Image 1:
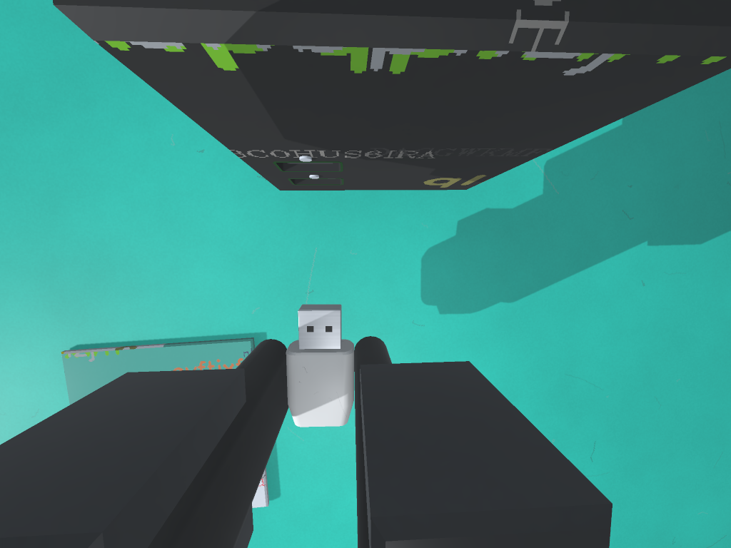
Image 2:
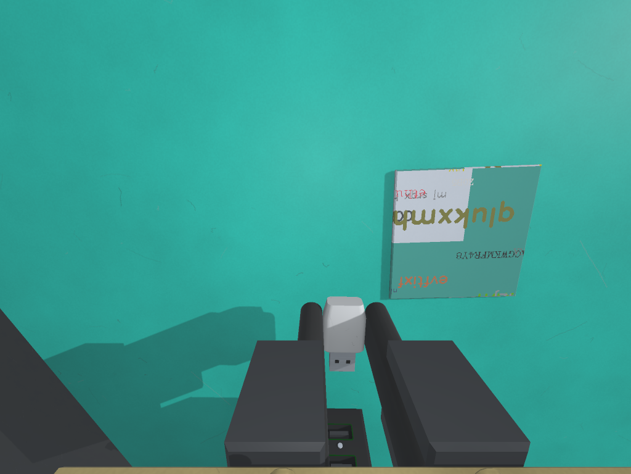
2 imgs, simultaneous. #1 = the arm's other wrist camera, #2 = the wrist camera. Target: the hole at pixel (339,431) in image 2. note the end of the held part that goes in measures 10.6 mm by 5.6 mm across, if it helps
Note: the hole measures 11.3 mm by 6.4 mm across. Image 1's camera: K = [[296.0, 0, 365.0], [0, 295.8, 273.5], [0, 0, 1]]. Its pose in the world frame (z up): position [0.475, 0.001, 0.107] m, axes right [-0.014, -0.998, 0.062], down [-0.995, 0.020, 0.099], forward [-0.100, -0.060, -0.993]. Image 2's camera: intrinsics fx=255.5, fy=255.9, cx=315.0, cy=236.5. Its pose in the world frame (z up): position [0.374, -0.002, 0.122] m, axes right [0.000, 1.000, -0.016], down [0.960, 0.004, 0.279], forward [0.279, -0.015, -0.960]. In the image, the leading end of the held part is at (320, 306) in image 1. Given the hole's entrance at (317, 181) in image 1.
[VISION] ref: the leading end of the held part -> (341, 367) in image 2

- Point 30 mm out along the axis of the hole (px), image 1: (320, 309)
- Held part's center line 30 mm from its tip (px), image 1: (322, 413)
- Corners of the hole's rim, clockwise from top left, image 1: (289, 178), (341, 178), (341, 184), (294, 184)
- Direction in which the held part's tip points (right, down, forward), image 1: [0.01, -0.99, -0.15]
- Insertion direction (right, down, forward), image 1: [-0.01, -0.99, -0.10]
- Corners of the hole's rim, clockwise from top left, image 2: (326, 424), (350, 424), (352, 439), (326, 438)
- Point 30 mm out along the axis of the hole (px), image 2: (341, 377)
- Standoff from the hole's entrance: 30.5 mm
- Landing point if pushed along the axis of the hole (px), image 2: (339, 420)
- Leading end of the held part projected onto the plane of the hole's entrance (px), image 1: (316, 186)
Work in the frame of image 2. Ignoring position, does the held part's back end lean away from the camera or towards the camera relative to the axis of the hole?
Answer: Away
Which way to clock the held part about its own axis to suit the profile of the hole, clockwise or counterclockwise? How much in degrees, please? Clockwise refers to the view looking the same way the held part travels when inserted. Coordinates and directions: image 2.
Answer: Clockwise, 1 degree
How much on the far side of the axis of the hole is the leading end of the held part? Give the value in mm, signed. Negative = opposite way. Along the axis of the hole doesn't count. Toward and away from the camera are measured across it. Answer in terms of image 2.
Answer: 5.2
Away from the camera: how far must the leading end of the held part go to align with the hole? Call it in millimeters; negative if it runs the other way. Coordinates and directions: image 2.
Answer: -5.2
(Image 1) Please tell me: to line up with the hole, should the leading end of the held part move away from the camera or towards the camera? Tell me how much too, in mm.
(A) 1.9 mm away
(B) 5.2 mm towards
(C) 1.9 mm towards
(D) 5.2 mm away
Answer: B
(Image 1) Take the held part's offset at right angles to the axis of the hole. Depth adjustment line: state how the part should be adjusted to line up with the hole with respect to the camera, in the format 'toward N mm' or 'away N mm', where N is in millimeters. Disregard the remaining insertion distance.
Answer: toward 5.2 mm
